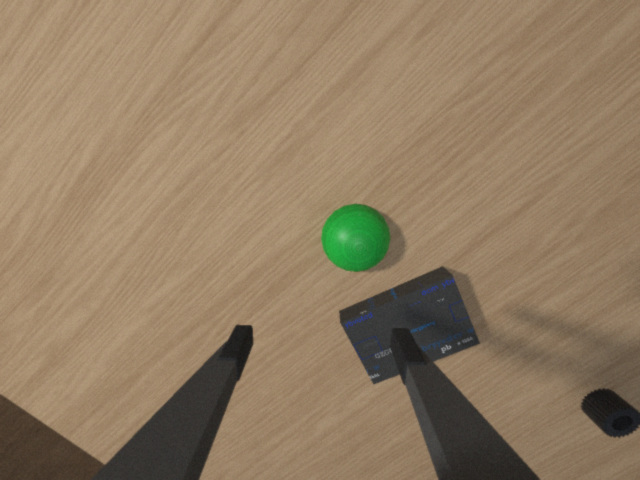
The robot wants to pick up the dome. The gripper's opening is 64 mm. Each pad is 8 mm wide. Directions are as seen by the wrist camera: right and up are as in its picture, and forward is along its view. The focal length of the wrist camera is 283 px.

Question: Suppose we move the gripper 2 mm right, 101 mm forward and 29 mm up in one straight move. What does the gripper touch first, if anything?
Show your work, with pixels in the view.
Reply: Path of the gripper's tip: [321, 336] to [323, 259]
Height above the table: 110 mm to 5 mm
After 87 mm, a finger hits the dome at [366, 262].
Answer: The dome
